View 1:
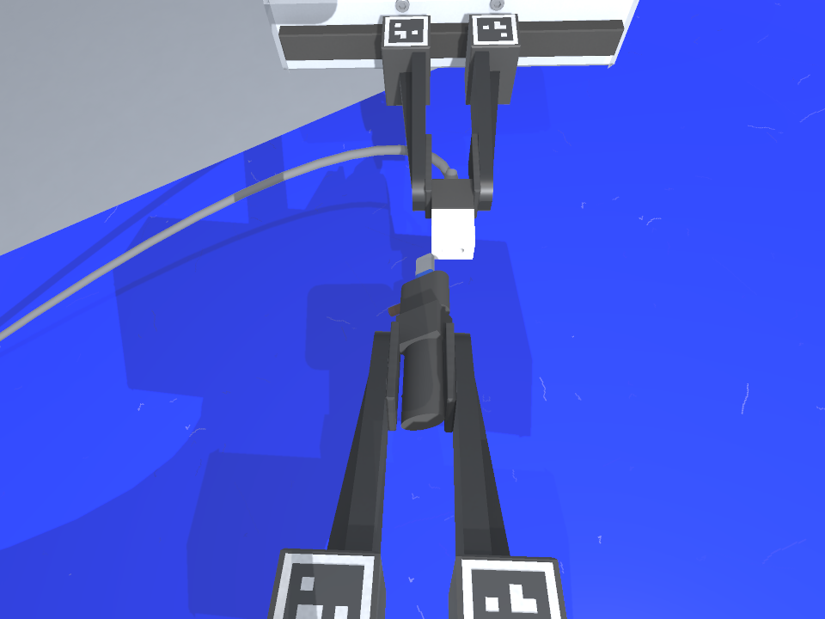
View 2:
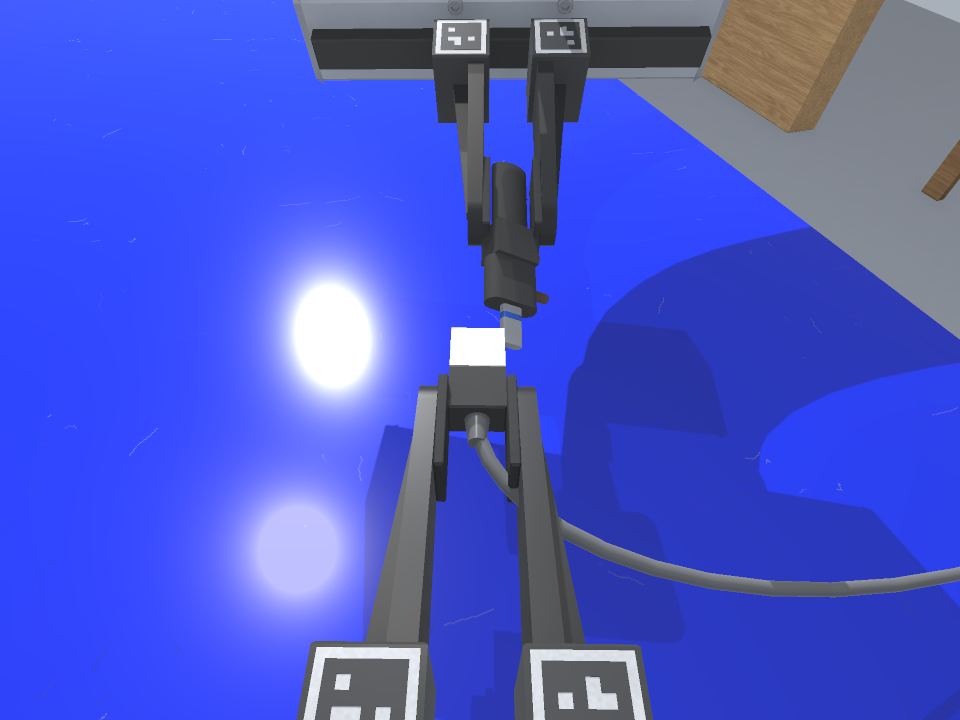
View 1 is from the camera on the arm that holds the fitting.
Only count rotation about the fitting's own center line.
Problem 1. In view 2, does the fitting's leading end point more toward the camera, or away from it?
toward
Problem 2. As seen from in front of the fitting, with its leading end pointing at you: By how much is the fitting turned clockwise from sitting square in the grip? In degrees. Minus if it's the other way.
31
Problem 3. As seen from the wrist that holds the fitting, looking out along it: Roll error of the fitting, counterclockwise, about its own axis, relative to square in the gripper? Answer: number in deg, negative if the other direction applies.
31
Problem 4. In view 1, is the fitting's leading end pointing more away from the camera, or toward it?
away
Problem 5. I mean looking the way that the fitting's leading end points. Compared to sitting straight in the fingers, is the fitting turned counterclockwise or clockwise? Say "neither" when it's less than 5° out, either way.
counterclockwise
